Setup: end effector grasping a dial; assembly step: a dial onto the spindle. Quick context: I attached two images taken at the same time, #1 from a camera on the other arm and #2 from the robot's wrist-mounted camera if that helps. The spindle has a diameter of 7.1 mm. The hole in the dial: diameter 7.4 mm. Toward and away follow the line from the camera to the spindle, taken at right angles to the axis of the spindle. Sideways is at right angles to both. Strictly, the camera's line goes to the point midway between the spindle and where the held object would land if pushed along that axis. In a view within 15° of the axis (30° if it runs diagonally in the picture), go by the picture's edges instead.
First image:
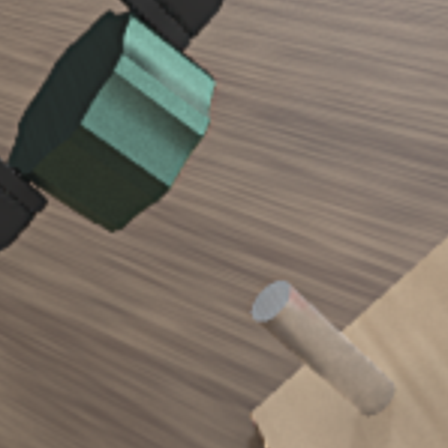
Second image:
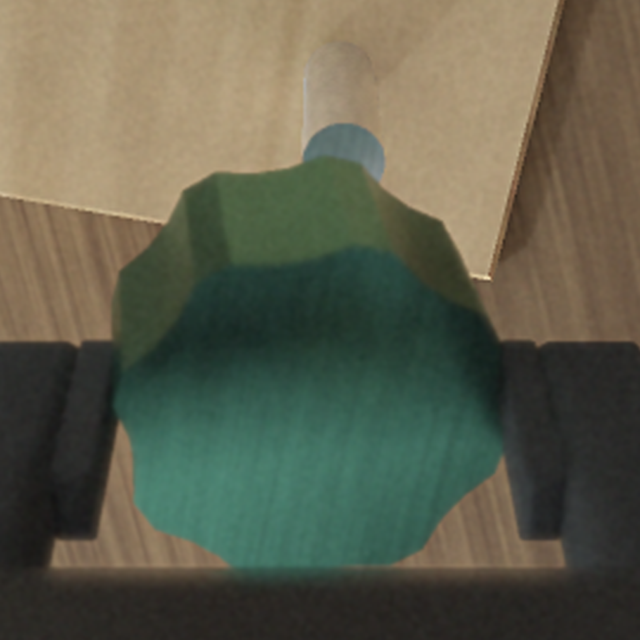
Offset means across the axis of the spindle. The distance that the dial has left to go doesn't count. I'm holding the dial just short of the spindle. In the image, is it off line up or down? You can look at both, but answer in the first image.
up
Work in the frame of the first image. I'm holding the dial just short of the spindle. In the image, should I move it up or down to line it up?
down
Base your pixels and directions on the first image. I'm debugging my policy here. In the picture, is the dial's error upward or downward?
Upward
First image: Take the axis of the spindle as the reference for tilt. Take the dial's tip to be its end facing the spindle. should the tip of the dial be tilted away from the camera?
yes
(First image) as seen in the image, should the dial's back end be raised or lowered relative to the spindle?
it should be raised.
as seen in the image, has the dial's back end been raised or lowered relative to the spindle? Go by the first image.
it's been lowered.
